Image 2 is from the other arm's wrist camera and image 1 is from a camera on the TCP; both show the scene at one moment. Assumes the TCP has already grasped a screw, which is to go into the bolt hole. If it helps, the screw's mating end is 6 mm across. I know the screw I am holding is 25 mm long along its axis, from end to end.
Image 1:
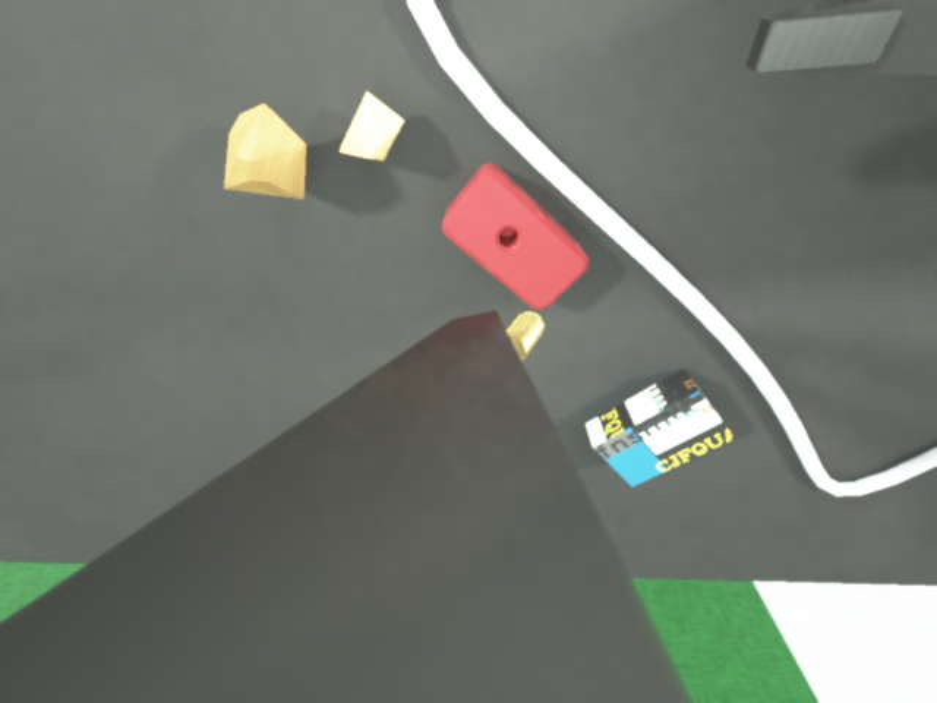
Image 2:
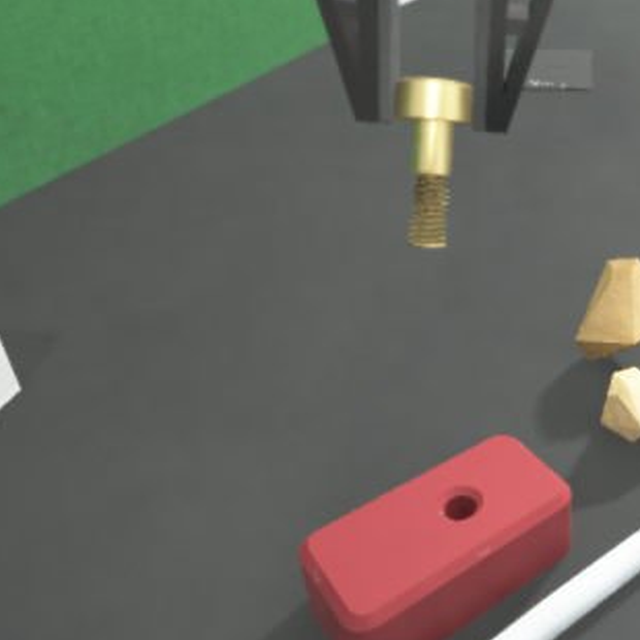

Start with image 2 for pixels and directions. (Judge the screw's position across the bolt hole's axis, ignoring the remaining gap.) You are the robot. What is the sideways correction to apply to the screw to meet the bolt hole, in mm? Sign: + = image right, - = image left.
+1.2 mm
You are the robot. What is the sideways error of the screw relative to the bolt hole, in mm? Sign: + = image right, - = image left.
-1.2 mm
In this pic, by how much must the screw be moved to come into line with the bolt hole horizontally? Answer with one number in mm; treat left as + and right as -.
-1.2 mm
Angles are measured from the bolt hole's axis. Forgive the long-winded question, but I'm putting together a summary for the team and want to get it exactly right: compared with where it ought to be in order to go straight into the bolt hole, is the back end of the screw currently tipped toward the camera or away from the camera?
Away
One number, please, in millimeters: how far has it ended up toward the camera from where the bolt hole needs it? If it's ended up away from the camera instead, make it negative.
+1.4 mm
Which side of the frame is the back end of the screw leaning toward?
Right
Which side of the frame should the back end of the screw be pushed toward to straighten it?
Left
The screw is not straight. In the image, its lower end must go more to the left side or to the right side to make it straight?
right
